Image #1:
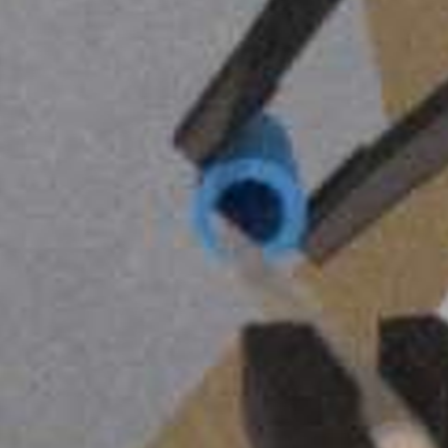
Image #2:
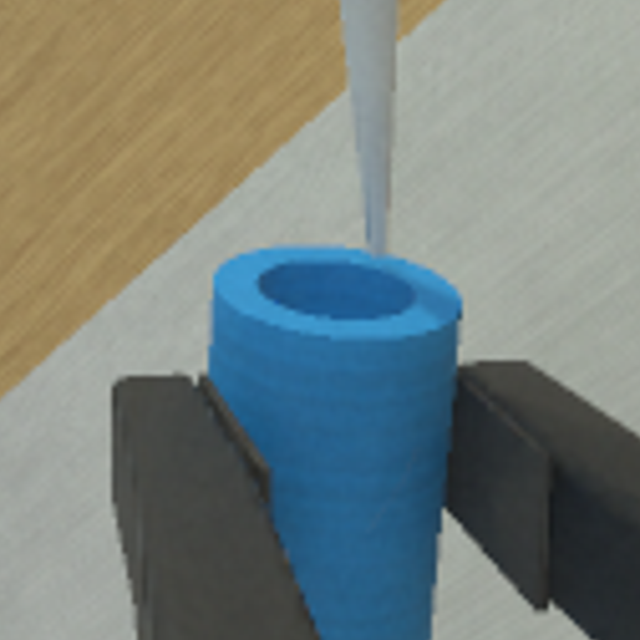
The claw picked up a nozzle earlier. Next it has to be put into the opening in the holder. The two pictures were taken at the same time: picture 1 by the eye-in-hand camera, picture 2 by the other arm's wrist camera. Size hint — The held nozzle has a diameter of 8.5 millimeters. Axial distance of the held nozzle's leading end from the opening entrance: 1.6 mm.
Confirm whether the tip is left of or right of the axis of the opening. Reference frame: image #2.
right
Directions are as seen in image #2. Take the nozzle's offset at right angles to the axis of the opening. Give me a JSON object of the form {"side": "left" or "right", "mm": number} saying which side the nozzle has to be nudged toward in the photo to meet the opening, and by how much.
{"side": "left", "mm": 3}
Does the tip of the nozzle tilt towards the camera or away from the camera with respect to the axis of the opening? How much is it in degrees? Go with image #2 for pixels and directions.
away, 10°
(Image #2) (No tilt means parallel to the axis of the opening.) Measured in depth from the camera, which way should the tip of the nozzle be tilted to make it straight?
Toward the camera
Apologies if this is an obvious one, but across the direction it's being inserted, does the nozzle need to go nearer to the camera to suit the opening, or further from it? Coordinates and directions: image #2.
nearer
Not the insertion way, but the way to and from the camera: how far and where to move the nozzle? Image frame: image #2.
6 mm closer to the camera
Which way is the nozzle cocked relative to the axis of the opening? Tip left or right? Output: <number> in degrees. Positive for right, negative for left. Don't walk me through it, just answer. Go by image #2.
6
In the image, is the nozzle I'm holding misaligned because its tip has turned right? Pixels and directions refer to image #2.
Yes
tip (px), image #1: (213,215)
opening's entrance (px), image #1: (249,213)
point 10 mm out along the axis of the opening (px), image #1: (250,227)
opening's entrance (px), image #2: (335,289)
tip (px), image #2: (378,252)
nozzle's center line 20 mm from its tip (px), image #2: (370,50)
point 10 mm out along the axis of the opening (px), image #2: (343,181)
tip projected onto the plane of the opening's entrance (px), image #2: (376,269)
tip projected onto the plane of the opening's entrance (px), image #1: (213,213)
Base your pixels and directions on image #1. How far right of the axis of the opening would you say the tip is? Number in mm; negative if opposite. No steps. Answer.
-7
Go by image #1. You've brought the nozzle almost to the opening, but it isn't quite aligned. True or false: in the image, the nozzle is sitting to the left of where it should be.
True
